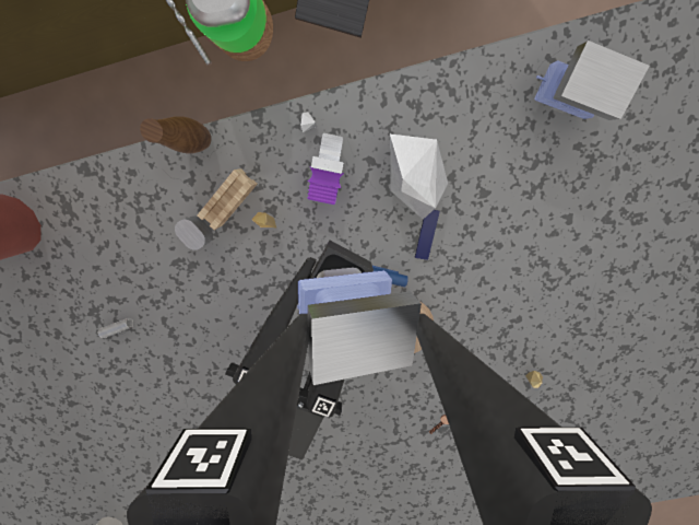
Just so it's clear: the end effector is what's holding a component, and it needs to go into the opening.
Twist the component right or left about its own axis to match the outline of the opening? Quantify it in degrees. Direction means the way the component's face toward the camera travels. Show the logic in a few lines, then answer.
Across its tip, its midline runs from [317, 290] to [358, 285]
Matched to the opening, that would run from [319, 281] to [355, 294]
So it's rolled about 29° left
Final answer: right, 29°
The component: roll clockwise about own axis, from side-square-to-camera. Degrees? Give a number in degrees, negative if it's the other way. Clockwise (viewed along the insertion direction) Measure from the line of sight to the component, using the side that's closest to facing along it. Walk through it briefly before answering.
Across its tip, its midline runs from [317, 290] to [358, 285]
Square to the camera, that would run from [319, 297] to [357, 278]
So it's rolled about 24° clockwise
Final answer: +24
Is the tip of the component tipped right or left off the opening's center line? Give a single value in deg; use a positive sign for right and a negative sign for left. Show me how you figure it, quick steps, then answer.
Tip at [338, 288]
50 mm back along its center line: [360, 332]
If it were straight, that would be at [336, 320]
The difference has a component of 25.6 px right
At about 1.83 px/mm, that's 25.6 / 1.83 = 14.0 mm
Its tail end leans asin(14.0 / 50) = 16° that way, so its tip points left
Final answer: -16
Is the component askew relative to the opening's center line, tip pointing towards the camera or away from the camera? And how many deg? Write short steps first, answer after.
Tip at [338, 288]
50 mm back along its center line: [360, 332]
If it were straight, that would be at [336, 320]
The difference has a component of 12.5 px away from the camera
At about 1.66 px/mm, that's 12.5 / 1.66 = 7.5 mm
Its tail end leans asin(7.5 / 50) = 9° that way, so its tip points towards the camera
Final answer: towards, 9°
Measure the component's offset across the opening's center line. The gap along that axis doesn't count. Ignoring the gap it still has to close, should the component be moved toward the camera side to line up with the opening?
No
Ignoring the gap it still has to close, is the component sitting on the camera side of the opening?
Yes
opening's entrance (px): [338, 280]
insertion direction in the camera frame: [-0.01, -0.28, 0.96]
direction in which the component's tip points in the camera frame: [-0.28, -0.43, 0.86]
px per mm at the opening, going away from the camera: 1.2
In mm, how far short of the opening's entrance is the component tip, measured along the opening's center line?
Hard to tell from this far: about 20 to 46 mm. A closer look would settle it.
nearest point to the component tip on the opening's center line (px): [337, 293]
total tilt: 19°
